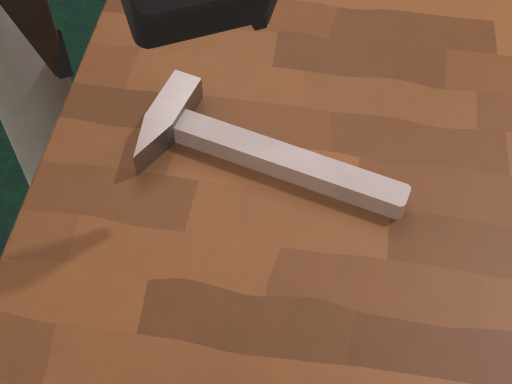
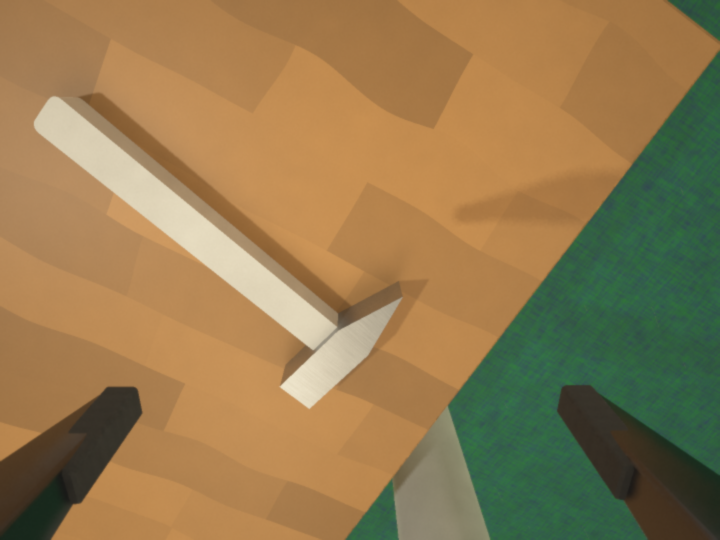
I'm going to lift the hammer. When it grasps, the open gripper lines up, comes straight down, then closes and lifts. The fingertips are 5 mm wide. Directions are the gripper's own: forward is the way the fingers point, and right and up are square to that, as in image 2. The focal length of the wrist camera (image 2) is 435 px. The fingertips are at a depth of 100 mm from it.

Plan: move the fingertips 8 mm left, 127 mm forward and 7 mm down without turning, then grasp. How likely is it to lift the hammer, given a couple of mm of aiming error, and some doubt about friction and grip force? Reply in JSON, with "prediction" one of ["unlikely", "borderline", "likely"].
{"prediction": "unlikely"}

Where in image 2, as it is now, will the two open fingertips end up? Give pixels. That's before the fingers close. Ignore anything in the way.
(240, 253) and (429, 254)

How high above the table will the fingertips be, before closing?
8 mm
